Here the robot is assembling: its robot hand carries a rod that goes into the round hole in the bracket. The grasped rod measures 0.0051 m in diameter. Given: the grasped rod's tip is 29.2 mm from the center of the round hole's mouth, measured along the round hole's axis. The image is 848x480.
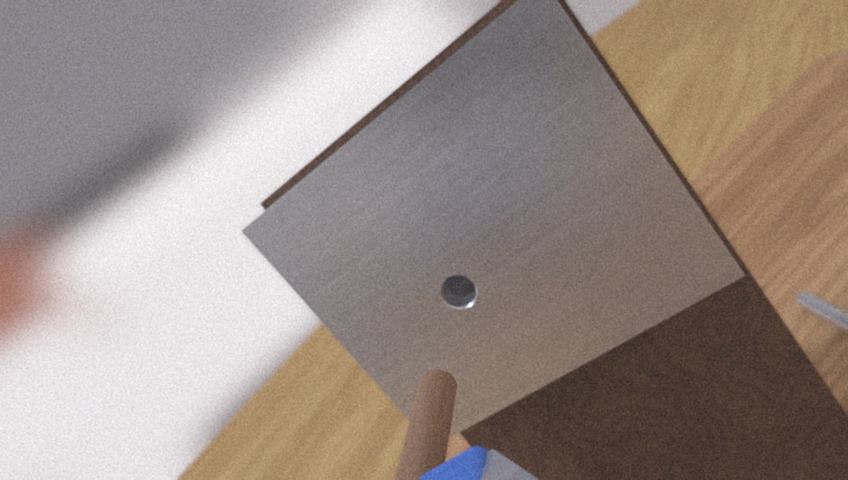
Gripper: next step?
It's lined up and straight, so push it straight in.
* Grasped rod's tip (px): (438, 385)
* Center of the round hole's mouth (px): (458, 292)
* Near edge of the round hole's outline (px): (461, 276)
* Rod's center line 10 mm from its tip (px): (428, 434)
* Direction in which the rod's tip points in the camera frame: [0.15, -0.35, 0.93]
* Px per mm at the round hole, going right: 5.5
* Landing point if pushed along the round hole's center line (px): (457, 291)
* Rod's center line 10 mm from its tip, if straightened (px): (428, 434)
